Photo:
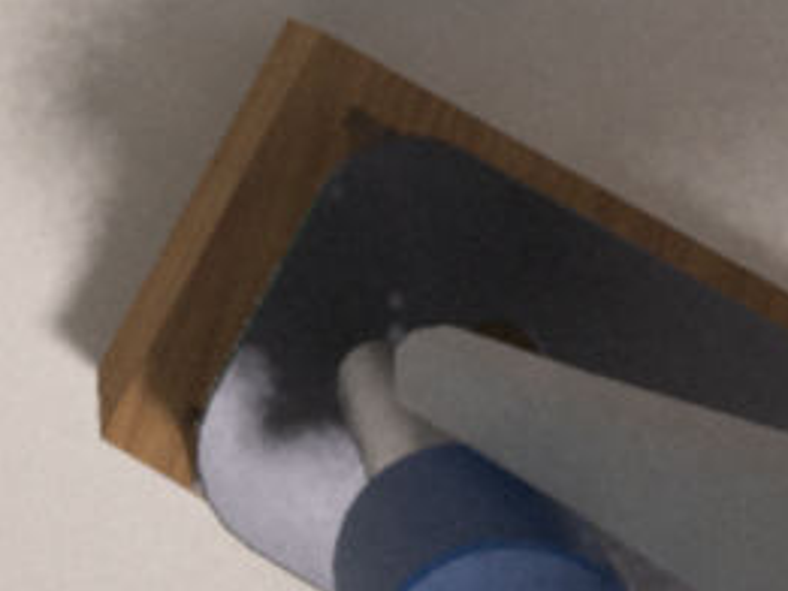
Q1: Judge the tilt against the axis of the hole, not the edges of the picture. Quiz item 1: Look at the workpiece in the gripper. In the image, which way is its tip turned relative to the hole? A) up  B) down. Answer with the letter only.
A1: A
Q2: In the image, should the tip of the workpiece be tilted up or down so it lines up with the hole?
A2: down
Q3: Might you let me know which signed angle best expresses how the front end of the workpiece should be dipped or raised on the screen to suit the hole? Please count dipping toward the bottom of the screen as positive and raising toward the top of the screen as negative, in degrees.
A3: +6°
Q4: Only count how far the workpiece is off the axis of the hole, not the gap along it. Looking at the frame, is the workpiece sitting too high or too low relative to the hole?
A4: Too high
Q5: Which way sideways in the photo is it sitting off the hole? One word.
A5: left
